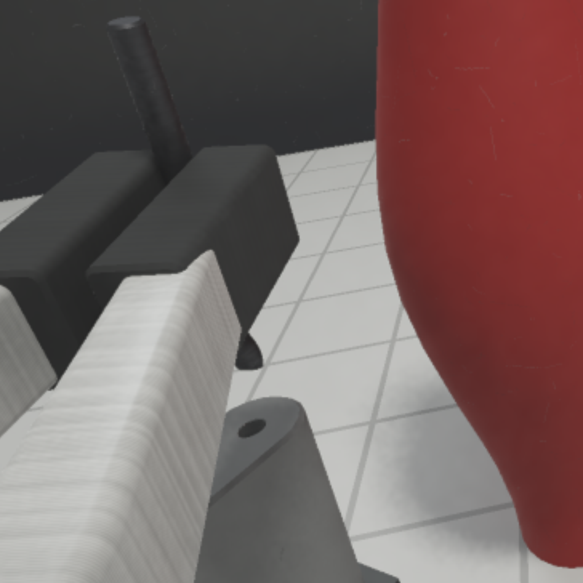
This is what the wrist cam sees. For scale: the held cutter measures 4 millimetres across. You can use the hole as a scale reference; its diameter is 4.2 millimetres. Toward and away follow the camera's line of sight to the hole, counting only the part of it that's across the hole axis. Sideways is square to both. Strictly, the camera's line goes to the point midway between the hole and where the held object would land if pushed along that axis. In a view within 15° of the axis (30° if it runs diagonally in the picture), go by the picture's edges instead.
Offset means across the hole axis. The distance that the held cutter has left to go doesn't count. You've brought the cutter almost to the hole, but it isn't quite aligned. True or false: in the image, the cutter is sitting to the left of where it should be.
False
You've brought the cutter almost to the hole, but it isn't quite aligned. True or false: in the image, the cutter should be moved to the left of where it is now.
True
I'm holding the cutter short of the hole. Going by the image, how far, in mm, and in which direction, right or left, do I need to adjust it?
2.7 mm, left
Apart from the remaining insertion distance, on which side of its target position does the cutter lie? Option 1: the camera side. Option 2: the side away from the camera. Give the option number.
1
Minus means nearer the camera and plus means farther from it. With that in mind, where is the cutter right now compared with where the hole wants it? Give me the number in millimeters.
-5.4 mm
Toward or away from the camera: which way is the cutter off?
Toward the camera
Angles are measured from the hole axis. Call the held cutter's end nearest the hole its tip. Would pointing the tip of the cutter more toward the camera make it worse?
No
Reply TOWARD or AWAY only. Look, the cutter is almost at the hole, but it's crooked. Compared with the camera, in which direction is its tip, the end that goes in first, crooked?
AWAY
